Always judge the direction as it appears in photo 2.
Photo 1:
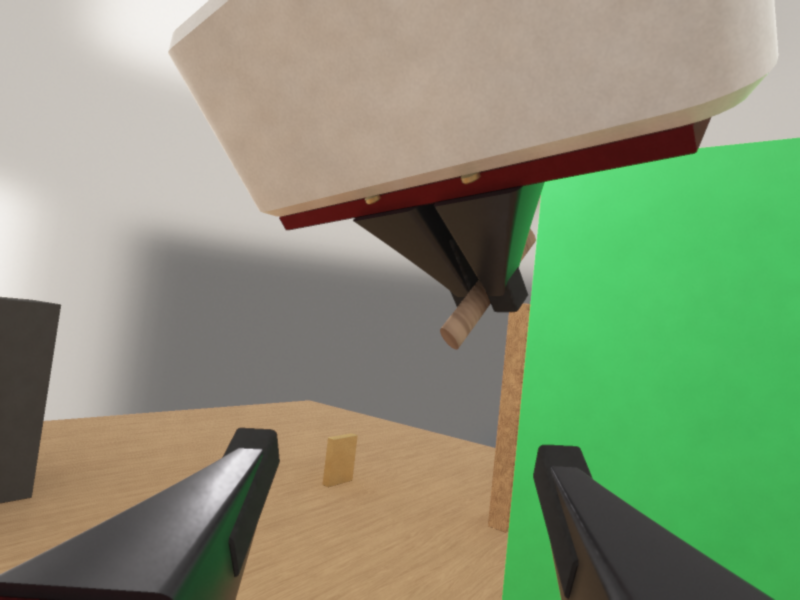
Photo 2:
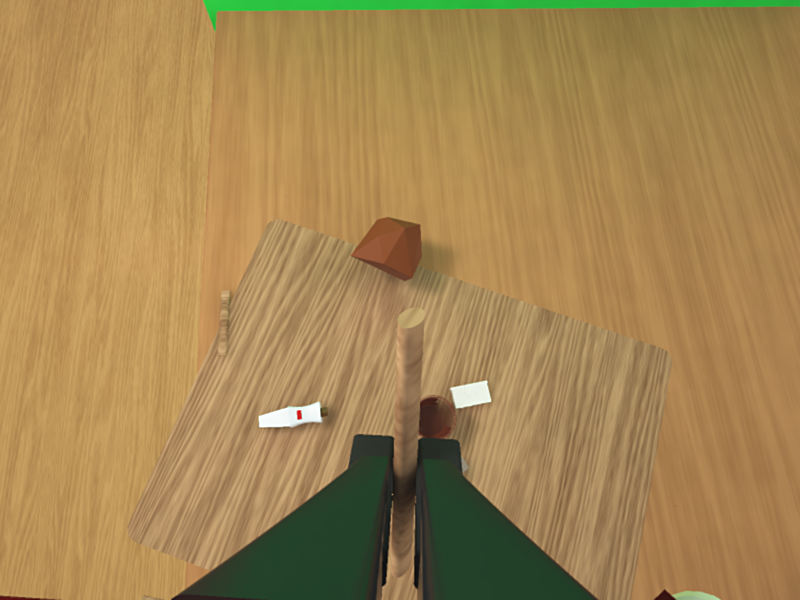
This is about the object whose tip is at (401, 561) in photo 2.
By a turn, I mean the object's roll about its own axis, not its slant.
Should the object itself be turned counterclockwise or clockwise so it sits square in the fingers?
Counterclockwise
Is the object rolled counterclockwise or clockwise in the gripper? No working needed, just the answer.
Clockwise
